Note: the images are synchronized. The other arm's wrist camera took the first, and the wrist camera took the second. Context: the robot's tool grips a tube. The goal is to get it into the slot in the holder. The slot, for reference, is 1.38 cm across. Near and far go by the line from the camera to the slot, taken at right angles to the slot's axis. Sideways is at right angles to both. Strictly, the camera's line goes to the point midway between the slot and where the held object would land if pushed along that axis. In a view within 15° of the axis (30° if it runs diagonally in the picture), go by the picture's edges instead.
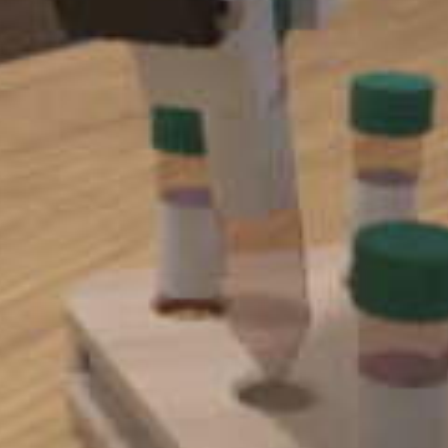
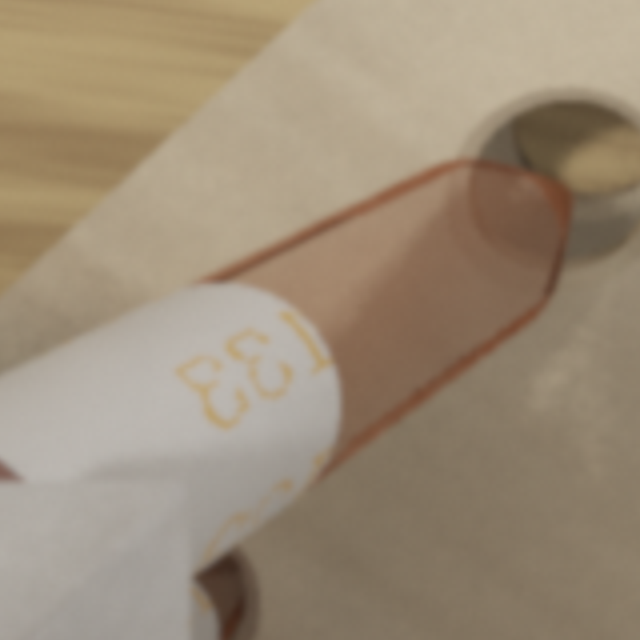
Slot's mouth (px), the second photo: [561, 190]
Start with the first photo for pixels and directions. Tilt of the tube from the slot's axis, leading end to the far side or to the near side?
Far side
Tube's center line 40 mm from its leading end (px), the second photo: [178, 428]
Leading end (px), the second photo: [552, 201]
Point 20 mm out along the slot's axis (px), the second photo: [513, 279]
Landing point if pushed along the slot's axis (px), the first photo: [276, 391]
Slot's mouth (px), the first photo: [277, 390]
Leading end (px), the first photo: [276, 374]
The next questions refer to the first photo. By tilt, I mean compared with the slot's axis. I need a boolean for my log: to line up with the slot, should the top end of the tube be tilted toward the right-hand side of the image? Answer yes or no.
yes
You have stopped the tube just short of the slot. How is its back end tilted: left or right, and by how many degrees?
Left, 7°
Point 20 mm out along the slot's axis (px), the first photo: [282, 282]
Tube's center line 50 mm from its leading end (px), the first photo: [247, 124]
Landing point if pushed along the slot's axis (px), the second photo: [559, 189]
